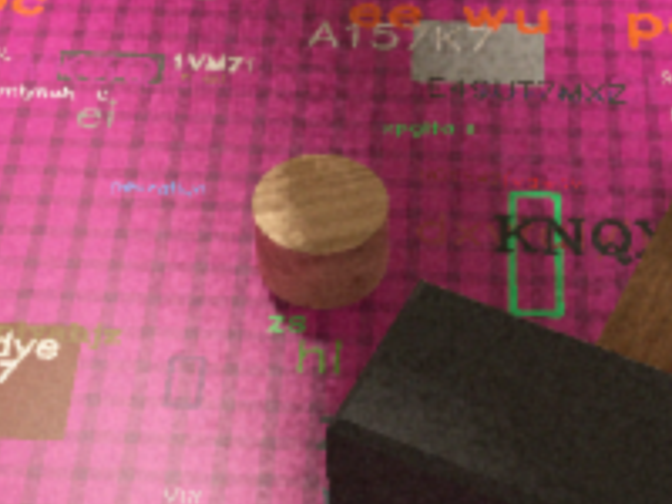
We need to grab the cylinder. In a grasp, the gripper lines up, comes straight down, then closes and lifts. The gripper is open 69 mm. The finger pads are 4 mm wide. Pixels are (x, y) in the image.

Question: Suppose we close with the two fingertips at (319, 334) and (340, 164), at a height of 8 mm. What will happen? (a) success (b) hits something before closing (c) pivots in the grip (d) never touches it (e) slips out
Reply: a
